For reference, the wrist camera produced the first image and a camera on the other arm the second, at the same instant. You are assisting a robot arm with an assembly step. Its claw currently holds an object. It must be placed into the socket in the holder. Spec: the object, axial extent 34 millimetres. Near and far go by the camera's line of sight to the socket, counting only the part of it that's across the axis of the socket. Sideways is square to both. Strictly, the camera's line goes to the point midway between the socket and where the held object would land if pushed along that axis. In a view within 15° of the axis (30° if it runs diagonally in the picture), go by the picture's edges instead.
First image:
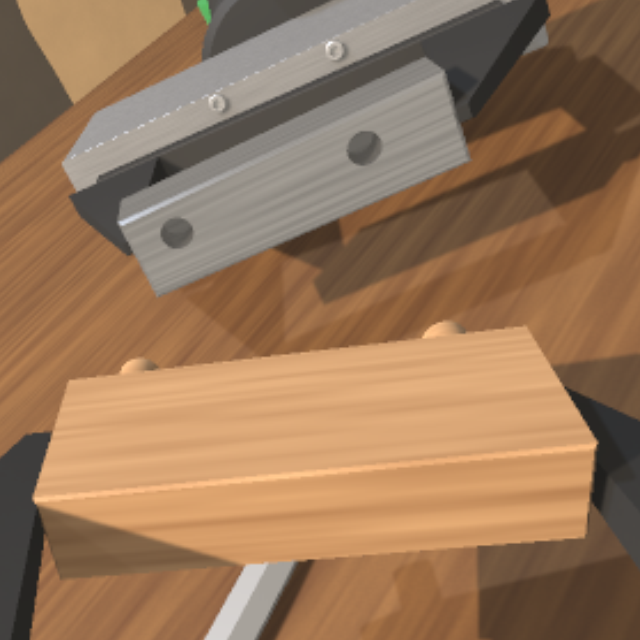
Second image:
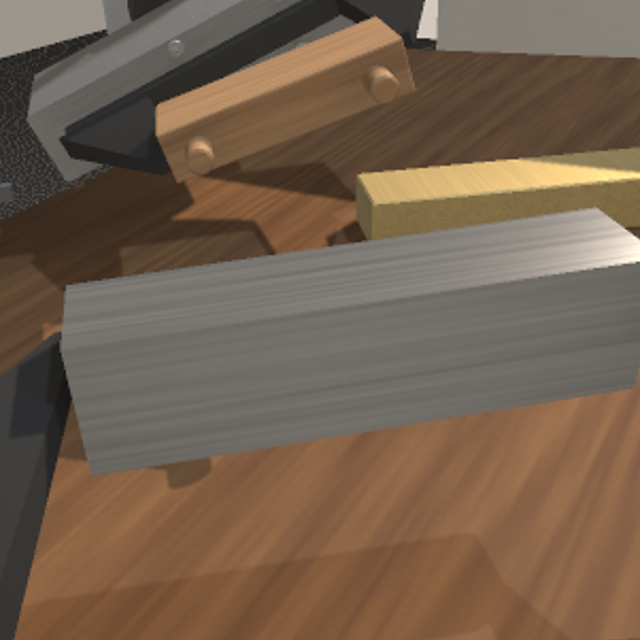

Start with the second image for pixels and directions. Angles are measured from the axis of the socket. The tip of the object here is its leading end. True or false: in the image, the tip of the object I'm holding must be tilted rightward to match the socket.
True

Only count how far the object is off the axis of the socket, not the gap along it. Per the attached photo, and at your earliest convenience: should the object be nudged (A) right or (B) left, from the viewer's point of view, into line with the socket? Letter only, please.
B

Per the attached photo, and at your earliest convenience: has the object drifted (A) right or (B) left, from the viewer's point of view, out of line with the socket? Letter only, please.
A

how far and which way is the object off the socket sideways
3.6 mm right
